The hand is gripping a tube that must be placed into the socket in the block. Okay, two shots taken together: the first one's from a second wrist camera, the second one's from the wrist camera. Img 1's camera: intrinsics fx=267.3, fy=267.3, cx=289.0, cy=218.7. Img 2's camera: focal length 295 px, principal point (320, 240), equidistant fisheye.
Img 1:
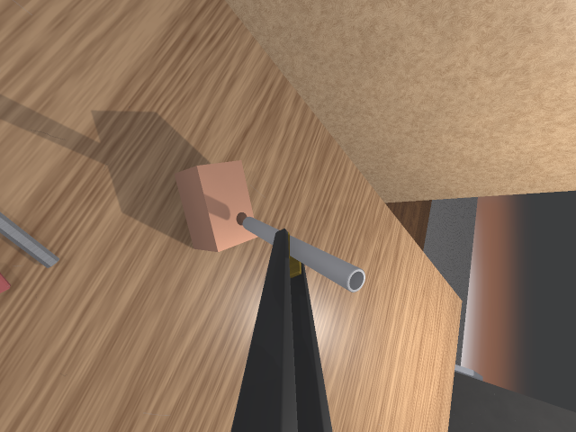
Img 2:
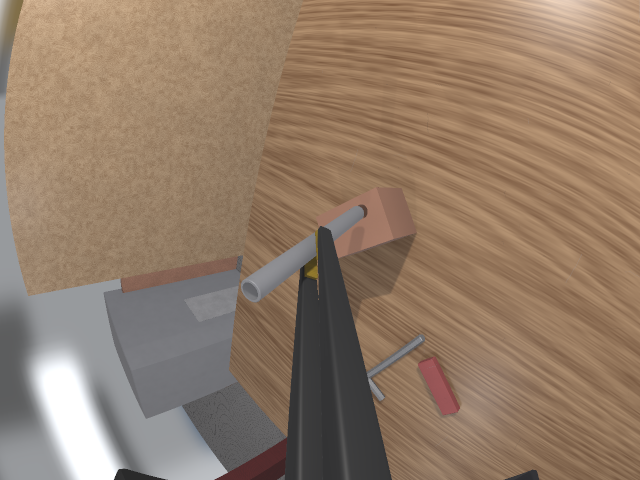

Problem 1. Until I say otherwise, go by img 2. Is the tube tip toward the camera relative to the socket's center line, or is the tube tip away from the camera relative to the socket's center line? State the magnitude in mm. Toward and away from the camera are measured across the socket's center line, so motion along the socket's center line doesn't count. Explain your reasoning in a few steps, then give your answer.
Img 2: tip at (357, 213), socket at (361, 211)
Img 1: tip at (249, 223), socket at (242, 218)
Let g be the gap along the axis, d the offset away from img 2's camera, and s the offset downward in img 2
s ≈ 0.7 mm
In img 2 it looks 2.8 mm out along the axis: 0.57 g + 0.82 d = 2.8
In img 1 it looks 3.1 mm across the axis (down is positive): -1.0 d - 0.05 s = 3.1
Solving: g = 9.4 mm, d = -3.1 mm
=> toward, 3.1 mm

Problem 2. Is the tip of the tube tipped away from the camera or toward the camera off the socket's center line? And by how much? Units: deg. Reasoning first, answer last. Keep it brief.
Tip at (357, 213)
50 mm back along its center line: (319, 240)
If it were straight, that would be at (298, 219)
The difference has a component of 15.3 px toward the camera
At about 1.44 px/mm, that's 15.3 / 1.44 = 10.6 mm
Its back end leans asin(10.6 / 50) = 12° that way, so its tip points away from the camera
=> away, 12°

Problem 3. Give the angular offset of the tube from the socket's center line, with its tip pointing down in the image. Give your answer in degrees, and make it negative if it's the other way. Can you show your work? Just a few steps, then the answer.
Tip at (357, 213)
50 mm back along its center line: (319, 240)
If it were straight, that would be at (298, 219)
The difference has a component of 22.9 px down in the image
At about 2.04 px/mm, that's 22.9 / 2.04 = 11.2 mm
Its back end leans asin(11.2 / 50) = 13° that way, so its tip points up in the image
=> -13

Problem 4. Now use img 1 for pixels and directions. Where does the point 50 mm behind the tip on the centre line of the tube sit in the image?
(285, 242)

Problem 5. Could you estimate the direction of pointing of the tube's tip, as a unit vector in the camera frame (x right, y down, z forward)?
[-0.51, -0.19, 0.84]

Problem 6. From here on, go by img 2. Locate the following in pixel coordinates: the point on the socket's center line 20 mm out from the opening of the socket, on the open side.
(342, 213)

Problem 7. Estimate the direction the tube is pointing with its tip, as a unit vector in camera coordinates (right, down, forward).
[0.47, -0.34, 0.82]

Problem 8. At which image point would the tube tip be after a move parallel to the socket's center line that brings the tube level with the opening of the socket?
(365, 212)

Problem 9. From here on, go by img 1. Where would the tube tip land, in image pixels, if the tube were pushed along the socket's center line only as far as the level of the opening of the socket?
(241, 223)

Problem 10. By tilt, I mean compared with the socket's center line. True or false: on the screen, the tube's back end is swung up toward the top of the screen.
False
